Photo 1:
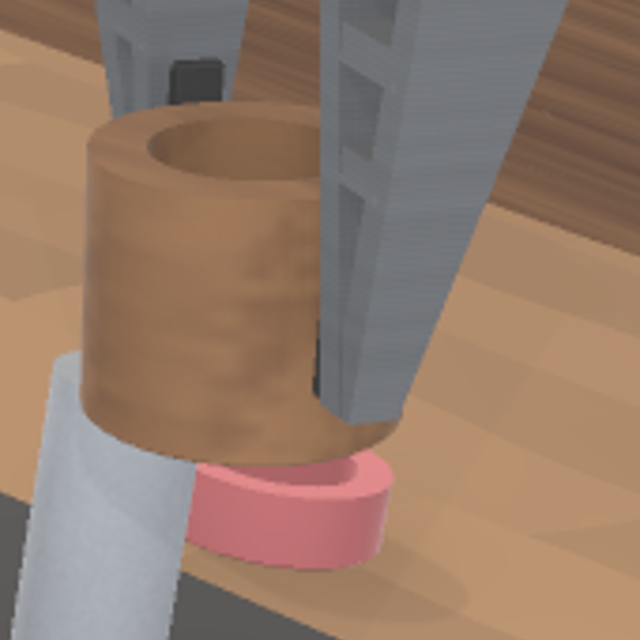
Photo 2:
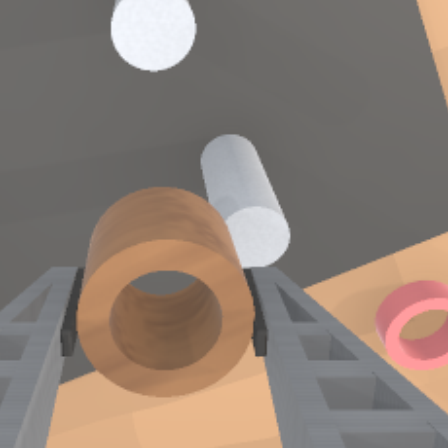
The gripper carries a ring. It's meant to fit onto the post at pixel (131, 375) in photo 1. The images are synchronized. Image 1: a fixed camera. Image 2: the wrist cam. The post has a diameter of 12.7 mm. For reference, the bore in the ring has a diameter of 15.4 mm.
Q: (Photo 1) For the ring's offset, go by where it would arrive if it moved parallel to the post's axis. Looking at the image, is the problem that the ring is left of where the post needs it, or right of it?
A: It's right of it.
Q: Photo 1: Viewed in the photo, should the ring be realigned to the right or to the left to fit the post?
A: Left
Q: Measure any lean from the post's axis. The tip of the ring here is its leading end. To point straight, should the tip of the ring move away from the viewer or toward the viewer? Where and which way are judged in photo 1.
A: toward
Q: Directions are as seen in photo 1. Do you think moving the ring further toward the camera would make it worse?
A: Yes
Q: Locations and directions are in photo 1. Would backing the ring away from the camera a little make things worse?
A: No
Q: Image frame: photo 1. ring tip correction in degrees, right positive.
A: -7
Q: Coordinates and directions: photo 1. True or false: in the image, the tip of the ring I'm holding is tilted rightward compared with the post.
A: True
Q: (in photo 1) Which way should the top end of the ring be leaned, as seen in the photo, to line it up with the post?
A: Right
